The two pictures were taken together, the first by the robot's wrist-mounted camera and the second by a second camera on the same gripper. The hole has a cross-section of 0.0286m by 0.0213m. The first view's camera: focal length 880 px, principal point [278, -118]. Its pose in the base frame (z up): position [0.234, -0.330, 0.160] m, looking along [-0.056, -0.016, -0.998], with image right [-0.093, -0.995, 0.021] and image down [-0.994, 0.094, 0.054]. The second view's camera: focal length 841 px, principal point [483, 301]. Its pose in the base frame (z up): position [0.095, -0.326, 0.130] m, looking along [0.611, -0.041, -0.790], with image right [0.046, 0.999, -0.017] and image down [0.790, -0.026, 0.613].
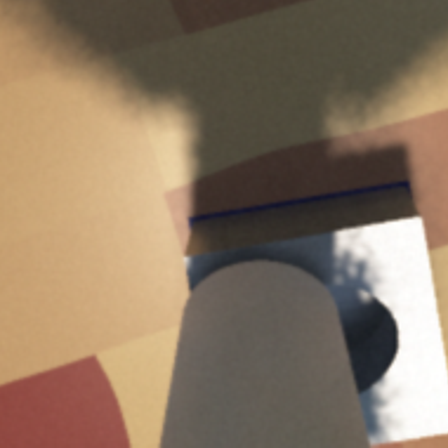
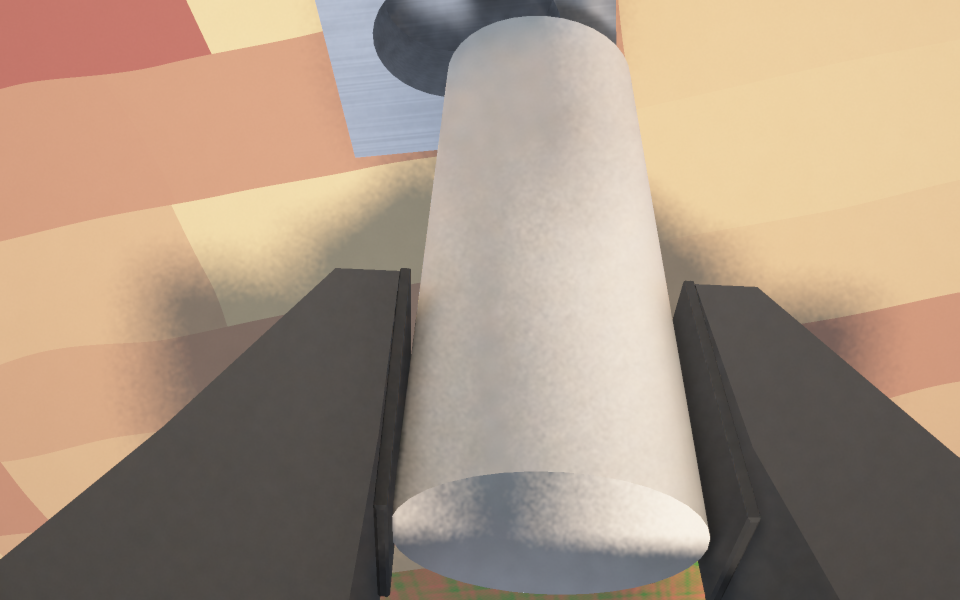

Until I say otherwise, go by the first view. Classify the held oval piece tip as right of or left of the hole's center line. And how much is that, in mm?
11.0 mm left
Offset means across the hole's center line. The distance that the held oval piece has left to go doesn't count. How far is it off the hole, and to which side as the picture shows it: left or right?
11.0 mm to the left
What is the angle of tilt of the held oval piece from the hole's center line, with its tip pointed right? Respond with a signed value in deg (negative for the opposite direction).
-2
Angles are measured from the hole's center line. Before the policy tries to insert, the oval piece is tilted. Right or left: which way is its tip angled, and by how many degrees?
Left, 2 degrees
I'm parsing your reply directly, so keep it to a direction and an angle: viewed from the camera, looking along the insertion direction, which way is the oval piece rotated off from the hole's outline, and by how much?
clockwise 10°
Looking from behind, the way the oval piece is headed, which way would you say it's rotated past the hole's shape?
Clockwise.
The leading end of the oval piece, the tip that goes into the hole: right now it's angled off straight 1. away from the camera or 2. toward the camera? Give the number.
1
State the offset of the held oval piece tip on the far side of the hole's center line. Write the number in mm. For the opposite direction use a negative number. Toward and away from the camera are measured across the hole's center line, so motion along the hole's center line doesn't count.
-6.1
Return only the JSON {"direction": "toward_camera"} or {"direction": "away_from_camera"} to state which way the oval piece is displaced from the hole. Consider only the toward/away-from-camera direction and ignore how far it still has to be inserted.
{"direction": "toward_camera"}
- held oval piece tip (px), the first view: [260, 320]
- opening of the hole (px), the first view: [322, 344]
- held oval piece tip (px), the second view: [538, 80]
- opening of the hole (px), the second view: [466, 34]
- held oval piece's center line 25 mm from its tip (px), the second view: [540, 177]
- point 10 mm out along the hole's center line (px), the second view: [465, 65]
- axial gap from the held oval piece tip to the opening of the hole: 2.6 mm
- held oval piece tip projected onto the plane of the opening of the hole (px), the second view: [538, 71]
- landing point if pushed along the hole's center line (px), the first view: [260, 313]
